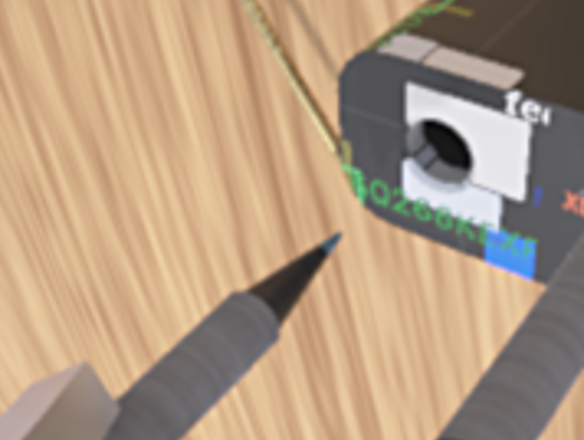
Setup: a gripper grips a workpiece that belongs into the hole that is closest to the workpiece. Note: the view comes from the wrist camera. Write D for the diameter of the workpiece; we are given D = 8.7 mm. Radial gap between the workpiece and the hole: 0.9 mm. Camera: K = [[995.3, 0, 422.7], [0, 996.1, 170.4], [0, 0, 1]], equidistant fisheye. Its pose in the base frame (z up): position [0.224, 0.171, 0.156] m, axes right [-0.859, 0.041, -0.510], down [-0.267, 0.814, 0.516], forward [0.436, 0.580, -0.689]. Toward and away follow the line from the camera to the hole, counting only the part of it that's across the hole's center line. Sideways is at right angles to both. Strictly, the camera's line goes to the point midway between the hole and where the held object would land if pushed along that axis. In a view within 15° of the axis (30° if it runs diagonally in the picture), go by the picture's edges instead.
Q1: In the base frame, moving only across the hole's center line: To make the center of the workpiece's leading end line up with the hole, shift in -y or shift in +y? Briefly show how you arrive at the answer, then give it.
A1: Move down in the image ≈ 1.7 mm, along [-0.79, 0.61, 0.00]
Move away from the camera ≈ -14.1 mm, along [0.61, 0.79, 0.00]
y: 1.7 × 0.61 + -14.1 × 0.79 = -10.1 mm
Answer: -y

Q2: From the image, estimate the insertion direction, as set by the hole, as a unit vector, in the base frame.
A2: [0.00, 0.00, -1.00]

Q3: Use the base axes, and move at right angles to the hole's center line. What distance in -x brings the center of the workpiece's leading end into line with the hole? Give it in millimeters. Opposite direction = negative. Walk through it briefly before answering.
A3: Move down in the image ≈ 1.7 mm, along [-0.79, 0.61, 0.00]
Move away from the camera ≈ -14.1 mm, along [0.61, 0.79, 0.00]
x: 1.7 × -0.79 + -14.1 × 0.61 = -9.9 mm
Answer: 9.9

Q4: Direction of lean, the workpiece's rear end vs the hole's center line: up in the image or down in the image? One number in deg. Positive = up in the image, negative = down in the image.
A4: 0

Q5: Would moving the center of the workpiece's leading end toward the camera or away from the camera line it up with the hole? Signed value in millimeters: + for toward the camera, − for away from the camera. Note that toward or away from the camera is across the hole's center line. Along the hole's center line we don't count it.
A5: 14.1

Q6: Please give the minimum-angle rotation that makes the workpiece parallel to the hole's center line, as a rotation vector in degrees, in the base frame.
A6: [-2, 1, 0]

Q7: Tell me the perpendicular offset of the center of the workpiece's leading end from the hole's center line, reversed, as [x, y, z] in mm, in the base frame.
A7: [-9.9, -10.2, 0.0]

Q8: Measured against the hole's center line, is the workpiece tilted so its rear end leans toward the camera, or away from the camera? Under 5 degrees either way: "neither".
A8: neither
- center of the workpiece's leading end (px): [341, 233]
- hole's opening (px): [436, 154]
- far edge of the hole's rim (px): [417, 173]
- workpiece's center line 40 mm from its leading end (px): [153, 415]
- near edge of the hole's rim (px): [456, 135]
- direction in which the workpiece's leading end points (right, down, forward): [0.50, -0.49, 0.72]
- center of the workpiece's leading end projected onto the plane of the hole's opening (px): [380, 194]
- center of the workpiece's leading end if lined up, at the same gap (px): [396, 195]
